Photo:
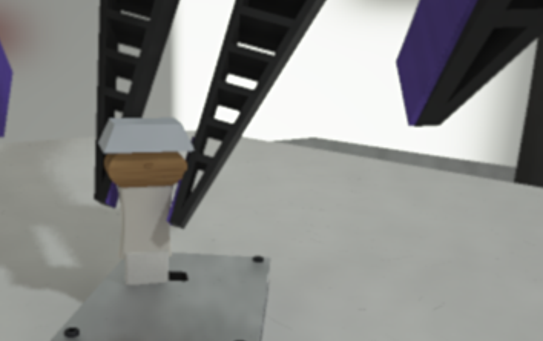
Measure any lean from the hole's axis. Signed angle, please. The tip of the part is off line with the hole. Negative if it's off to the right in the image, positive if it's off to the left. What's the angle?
2°
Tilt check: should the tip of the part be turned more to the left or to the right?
right
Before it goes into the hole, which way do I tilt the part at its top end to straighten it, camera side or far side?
Far side
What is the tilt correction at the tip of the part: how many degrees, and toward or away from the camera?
5° toward the camera
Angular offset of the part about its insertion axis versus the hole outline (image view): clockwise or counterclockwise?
counterclockwise
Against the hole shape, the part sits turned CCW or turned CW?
CCW
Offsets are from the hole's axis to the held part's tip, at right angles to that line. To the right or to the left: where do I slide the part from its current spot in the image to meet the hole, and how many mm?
To the right, 9.9 mm
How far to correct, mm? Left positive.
-9.9 mm
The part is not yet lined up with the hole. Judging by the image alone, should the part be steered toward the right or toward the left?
Toward the right
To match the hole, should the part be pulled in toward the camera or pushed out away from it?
Pushed out
